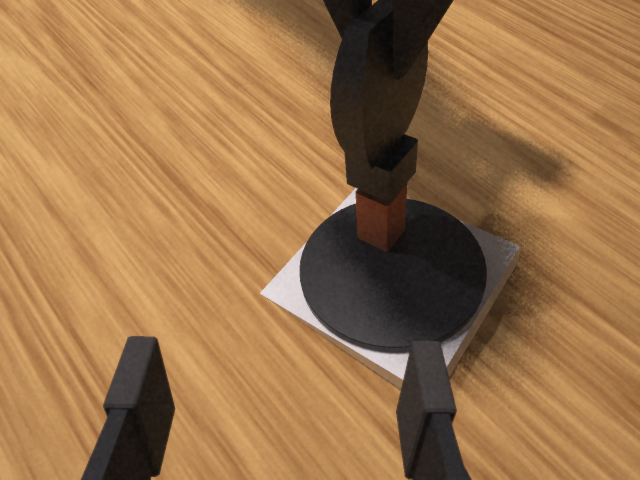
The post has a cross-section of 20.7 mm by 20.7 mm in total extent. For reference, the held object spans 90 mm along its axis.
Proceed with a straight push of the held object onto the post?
Yes. It's lined up and straight, so guide it straight on.
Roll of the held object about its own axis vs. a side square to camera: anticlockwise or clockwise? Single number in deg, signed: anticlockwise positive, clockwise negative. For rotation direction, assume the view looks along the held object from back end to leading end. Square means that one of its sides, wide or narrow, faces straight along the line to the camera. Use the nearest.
-32
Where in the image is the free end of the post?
(381, 187)
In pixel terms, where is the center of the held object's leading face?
(381, 177)
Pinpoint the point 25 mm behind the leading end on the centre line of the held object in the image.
(381, 139)
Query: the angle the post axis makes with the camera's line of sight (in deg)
45
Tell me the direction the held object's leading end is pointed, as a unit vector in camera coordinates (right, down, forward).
[0.09, 0.63, 0.77]
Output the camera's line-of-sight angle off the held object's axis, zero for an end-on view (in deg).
46
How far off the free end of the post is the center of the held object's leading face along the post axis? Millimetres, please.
8 mm
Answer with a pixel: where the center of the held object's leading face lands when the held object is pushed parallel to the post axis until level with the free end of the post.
(381, 187)
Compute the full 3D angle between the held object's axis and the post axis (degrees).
0
